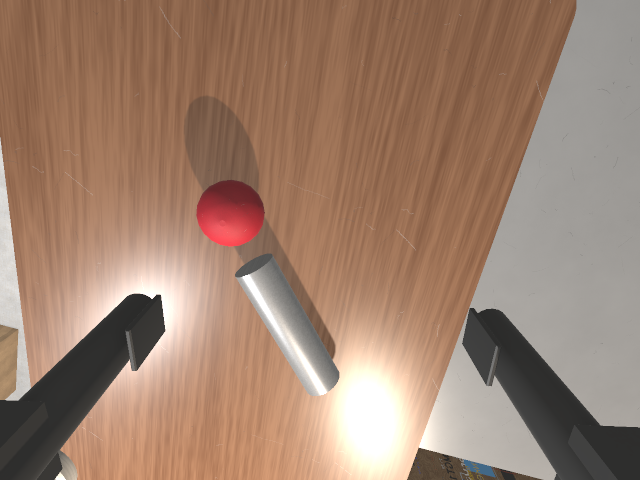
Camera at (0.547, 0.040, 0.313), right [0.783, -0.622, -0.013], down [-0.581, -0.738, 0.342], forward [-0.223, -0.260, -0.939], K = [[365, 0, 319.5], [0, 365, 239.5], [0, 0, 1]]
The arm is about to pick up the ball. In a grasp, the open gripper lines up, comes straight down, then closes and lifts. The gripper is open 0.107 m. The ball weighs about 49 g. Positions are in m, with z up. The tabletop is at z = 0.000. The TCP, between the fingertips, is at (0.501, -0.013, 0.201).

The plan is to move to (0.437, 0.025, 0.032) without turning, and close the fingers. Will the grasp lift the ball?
Yes

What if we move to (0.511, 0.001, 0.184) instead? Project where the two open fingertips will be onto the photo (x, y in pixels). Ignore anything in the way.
(174, 249) and (454, 261)

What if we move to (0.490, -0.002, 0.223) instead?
(78, 345) and (439, 361)

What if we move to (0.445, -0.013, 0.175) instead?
(103, 348) and (338, 358)

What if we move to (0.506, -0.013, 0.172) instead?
(200, 270) and (451, 281)
